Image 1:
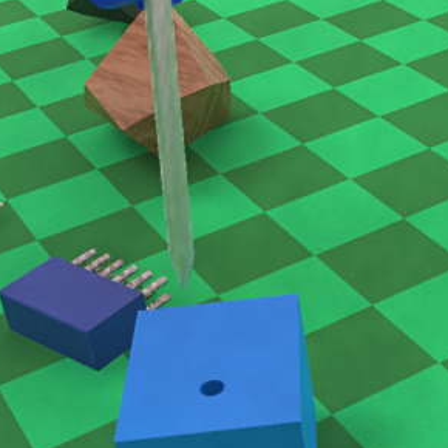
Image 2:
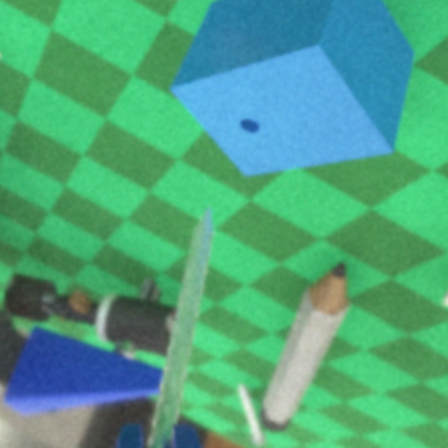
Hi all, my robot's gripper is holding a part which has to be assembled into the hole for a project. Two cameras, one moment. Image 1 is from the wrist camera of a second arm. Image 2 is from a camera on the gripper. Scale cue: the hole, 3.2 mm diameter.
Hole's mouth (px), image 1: (212,387)
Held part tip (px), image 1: (184,289)
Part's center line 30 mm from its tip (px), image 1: (160,36)
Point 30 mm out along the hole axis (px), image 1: (168,180)
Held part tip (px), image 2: (209,207)
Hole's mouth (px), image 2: (249,125)
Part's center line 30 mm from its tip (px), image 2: (166,415)
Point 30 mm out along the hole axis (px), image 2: (187,291)
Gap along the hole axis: 16.2 mm
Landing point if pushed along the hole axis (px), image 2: (240,125)
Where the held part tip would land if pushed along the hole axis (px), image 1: (207,395)

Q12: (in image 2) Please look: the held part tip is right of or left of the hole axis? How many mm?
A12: Left, 1.3 mm

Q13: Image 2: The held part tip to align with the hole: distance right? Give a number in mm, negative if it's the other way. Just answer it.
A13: 1.3

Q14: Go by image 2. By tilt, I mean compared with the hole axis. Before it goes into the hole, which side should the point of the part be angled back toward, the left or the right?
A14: It should be angled back toward the right.

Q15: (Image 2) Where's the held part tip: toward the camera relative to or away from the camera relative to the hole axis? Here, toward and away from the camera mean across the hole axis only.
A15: Away

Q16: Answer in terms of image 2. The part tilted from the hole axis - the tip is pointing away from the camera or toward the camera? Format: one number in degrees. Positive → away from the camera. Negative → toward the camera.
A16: 2

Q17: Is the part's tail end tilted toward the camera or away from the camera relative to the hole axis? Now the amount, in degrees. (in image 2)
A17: Toward, 2°
